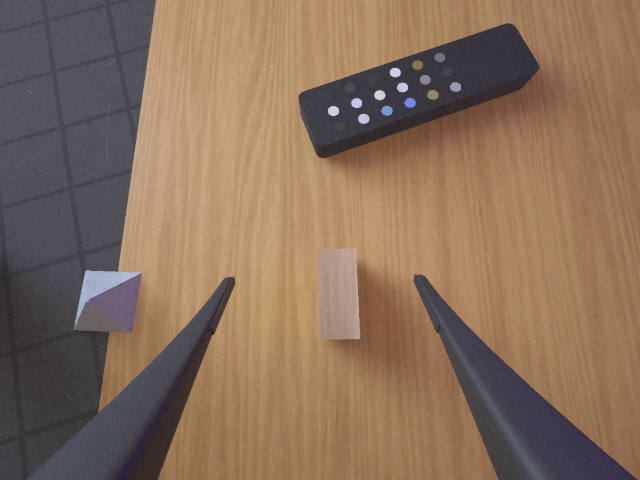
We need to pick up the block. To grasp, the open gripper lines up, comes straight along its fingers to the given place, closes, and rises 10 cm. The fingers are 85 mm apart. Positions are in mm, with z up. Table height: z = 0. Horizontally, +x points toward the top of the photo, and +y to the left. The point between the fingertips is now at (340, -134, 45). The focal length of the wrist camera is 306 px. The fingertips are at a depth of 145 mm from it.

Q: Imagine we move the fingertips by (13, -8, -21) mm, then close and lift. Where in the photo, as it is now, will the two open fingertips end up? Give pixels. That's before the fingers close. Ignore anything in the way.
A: (262, 259) and (416, 257)

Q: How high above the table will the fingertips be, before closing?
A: 24 mm

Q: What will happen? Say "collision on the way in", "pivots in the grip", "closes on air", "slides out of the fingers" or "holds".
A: holds
